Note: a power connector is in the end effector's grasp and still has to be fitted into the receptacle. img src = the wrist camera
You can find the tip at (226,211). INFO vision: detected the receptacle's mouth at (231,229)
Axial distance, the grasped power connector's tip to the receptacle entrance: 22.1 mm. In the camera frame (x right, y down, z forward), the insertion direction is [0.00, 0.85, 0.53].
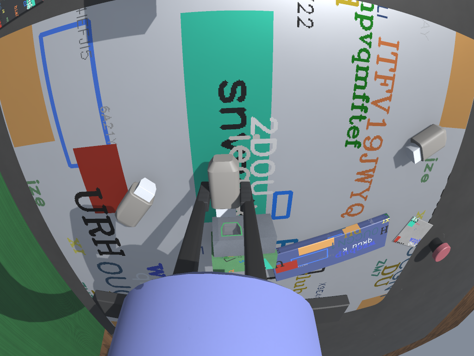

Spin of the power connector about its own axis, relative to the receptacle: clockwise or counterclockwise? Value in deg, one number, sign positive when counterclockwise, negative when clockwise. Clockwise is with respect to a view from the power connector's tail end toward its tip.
-5
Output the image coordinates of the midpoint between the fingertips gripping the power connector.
(225,185)
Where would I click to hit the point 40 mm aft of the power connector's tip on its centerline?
(223,165)
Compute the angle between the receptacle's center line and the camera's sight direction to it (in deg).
47°
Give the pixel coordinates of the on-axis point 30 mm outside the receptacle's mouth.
(230,200)
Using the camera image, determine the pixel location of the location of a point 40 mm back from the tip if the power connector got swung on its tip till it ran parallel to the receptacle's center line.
(225,165)
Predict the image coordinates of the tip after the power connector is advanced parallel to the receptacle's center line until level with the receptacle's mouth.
(227,232)
